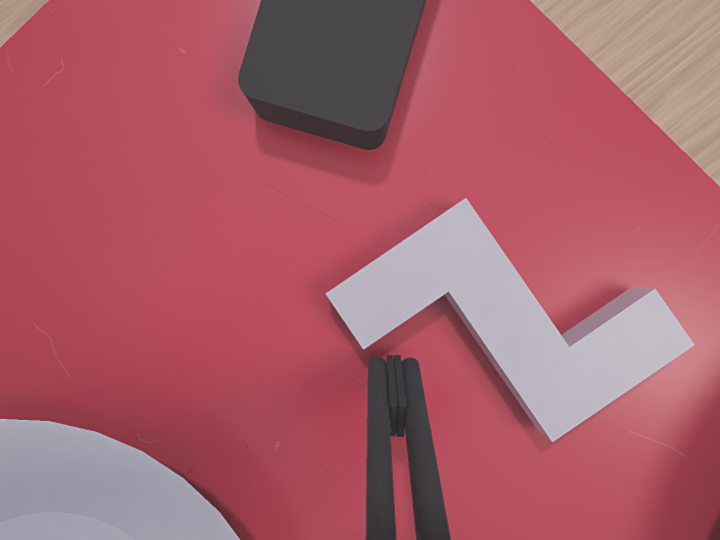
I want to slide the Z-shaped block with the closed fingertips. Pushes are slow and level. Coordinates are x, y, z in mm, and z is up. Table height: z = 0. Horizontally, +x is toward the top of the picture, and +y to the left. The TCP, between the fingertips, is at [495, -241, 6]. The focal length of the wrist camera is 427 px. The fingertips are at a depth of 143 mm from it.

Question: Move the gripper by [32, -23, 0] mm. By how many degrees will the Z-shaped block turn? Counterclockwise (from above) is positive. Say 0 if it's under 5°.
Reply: -18

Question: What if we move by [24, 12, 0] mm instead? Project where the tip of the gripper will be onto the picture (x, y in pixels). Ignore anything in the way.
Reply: [358, 298]

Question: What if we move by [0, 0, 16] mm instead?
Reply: [396, 380]

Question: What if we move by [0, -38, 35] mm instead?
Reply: [552, 398]
